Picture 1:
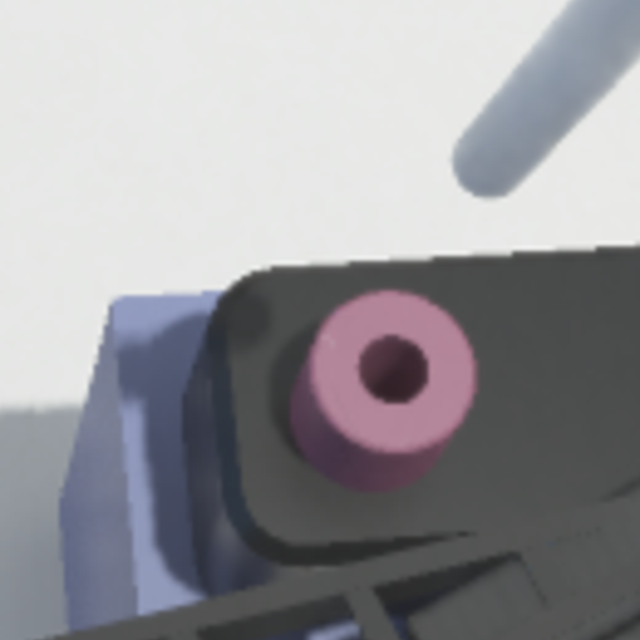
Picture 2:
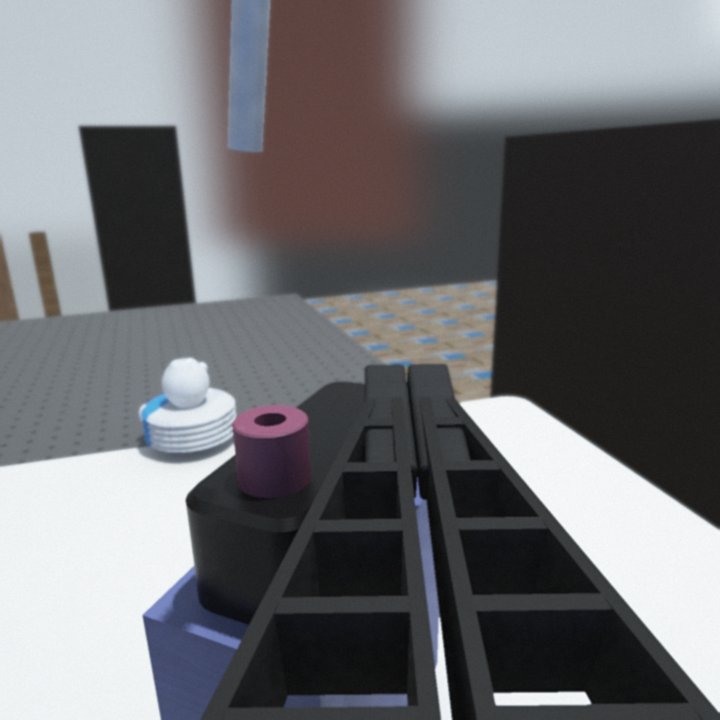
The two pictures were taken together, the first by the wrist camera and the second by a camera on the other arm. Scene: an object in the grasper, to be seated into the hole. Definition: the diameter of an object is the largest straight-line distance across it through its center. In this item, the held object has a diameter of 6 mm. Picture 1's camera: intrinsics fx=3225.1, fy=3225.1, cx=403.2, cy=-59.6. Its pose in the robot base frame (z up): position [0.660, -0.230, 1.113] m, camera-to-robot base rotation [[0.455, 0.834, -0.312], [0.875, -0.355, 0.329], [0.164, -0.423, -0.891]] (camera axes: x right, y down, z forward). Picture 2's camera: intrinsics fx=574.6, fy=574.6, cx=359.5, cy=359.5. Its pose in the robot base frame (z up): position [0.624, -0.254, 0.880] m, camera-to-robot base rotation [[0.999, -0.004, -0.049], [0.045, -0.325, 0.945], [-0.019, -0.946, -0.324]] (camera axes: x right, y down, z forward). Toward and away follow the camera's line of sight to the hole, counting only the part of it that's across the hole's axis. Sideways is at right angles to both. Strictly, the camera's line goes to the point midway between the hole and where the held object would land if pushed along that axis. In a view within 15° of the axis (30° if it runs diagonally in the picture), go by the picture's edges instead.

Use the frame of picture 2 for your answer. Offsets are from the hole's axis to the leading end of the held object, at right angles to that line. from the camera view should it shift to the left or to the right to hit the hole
to the right
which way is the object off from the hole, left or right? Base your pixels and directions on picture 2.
left
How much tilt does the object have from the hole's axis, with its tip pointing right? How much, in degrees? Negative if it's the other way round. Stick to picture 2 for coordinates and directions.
-7
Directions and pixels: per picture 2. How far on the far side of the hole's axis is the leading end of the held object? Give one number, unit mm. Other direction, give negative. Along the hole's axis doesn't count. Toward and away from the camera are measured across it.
-0.7
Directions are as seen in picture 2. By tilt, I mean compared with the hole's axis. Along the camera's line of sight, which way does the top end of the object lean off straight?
Toward the camera
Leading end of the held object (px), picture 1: (489, 161)
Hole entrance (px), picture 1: (393, 369)
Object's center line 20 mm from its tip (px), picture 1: (534, 109)
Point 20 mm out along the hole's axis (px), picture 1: (430, 299)
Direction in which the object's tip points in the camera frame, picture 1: [-0.14, 0.25, 0.96]
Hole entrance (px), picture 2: (270, 419)
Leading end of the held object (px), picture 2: (245, 149)
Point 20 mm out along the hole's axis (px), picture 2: (263, 326)
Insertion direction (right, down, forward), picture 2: [0.02, 0.95, 0.32]
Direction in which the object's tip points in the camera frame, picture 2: [-0.13, 0.90, 0.42]
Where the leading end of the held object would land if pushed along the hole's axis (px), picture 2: (266, 421)
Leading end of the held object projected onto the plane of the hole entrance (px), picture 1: (382, 367)
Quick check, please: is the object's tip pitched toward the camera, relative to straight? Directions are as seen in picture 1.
No
